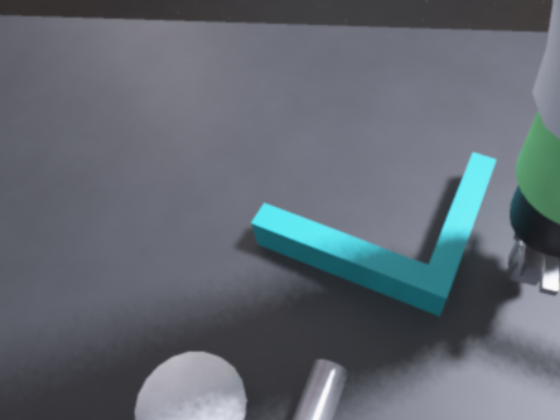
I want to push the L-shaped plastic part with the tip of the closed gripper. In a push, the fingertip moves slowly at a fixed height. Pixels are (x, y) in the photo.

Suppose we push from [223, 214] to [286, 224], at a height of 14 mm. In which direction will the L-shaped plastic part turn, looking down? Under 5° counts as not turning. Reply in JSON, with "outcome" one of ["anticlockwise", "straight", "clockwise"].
{"outcome": "straight"}
